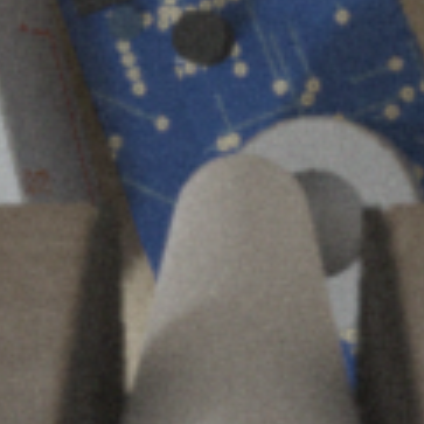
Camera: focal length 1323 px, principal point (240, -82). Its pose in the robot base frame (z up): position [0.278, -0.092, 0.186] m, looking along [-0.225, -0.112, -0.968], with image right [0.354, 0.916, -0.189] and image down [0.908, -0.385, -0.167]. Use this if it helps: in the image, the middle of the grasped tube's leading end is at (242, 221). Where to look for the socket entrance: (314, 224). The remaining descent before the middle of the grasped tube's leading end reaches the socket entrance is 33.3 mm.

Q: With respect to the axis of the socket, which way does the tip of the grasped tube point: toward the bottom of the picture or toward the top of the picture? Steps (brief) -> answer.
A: Tip at (242, 221)
30 mm back along its center line: (241, 318)
If it were straight, that would be at (159, 245)
The difference has a component of 73.0 px toward the bottom of the picture
At about 15.33 px/mm, that's 73.0 / 15.33 = 4.8 mm
Its tail end leans asin(4.8 / 30) = 9° that way, so its tip points toward the top of the picture
So: up

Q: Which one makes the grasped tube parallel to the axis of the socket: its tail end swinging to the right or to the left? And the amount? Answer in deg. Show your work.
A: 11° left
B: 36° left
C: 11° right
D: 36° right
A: Tip at (242, 221)
30 mm back along its center line: (241, 318)
If it were straight, that would be at (159, 245)
The difference has a component of 79.8 px to the right
At about 14.5 px/mm, that's 79.8 / 14.5 = 5.5 mm
Its tail end leans asin(5.5 / 30) = 11° that way, so its tip points to the left
So: A

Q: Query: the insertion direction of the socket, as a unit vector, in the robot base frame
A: [0.00, 0.00, -1.00]

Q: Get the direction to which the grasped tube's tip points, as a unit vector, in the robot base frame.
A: [-0.21, -0.11, -0.97]

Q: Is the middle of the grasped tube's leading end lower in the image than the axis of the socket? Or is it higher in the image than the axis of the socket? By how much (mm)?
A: higher, 2.0 mm

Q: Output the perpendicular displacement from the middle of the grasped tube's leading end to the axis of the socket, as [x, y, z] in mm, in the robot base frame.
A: [2.6, 1.1, 0.0]
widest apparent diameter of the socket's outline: 111 px
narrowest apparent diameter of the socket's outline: 107 px
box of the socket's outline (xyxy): [261, 168, 368, 280]
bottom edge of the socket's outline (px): (314, 280)
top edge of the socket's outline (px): (313, 168)
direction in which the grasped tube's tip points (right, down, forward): [0.00, 0.01, 1.00]
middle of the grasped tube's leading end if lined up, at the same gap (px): (263, 245)
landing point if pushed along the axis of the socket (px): (297, 205)
